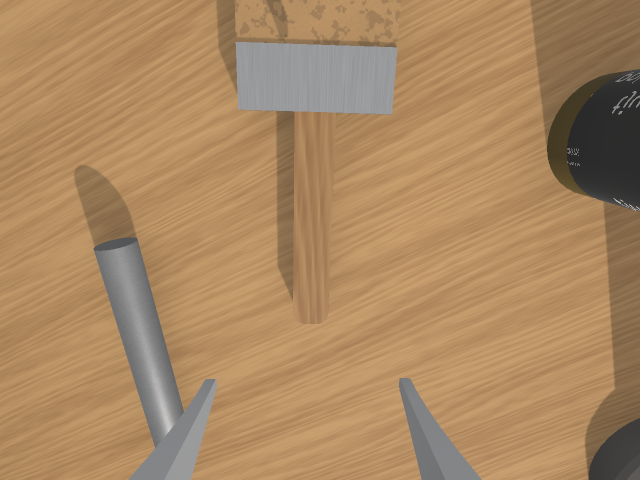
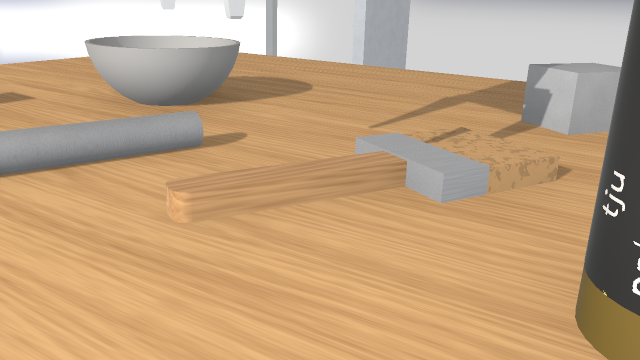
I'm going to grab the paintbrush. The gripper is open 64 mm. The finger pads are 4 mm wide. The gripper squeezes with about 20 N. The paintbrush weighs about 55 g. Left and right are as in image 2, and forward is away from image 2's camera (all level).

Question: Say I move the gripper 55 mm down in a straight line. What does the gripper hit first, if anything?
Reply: Nothing
